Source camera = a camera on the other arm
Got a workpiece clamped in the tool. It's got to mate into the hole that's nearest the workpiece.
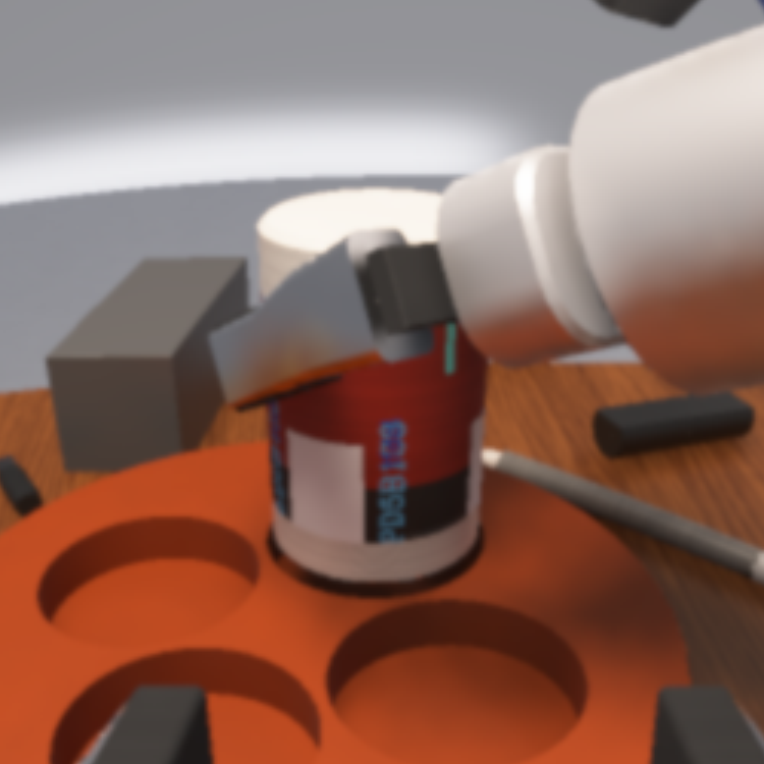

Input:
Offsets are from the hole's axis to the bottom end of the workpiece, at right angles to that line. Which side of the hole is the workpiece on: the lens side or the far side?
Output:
the lens side

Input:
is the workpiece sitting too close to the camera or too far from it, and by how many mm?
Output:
too close to the camera, 2.7 mm
